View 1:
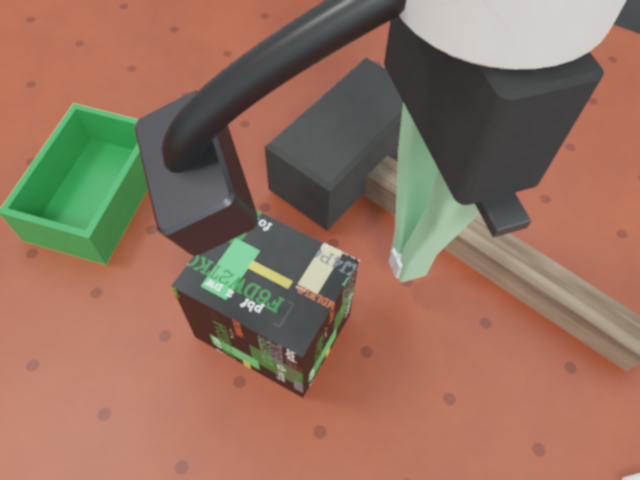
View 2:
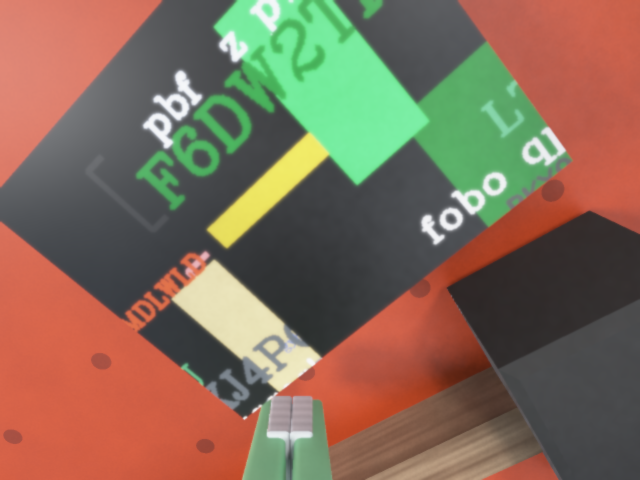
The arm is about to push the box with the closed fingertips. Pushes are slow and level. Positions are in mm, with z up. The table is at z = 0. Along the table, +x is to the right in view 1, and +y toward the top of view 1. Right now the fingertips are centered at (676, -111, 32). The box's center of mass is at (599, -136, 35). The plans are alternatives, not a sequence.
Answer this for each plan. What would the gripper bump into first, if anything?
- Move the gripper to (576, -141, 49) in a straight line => The box
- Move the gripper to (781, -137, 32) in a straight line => Nothing
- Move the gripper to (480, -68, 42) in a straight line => The box
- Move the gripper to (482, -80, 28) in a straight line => The box
